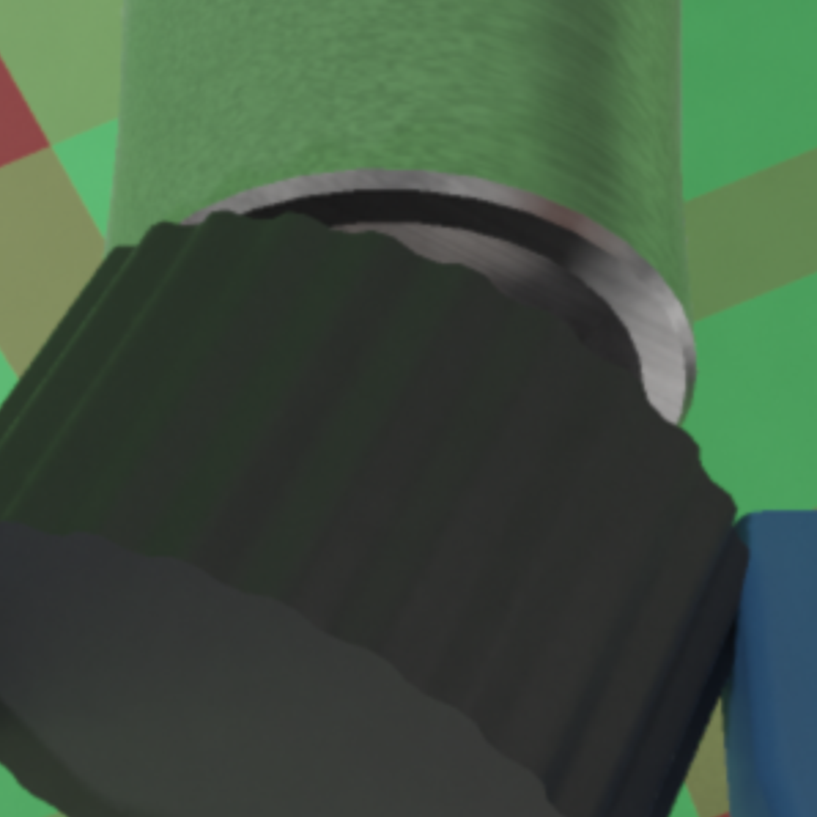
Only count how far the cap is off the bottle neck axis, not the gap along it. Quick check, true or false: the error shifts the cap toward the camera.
True

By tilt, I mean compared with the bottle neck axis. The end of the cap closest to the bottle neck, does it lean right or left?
It leans right.

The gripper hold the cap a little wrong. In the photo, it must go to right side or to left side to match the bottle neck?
Left side

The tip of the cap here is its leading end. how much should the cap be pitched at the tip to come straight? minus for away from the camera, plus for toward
-1.8°

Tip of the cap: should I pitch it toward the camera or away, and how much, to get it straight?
Away, 1.8°
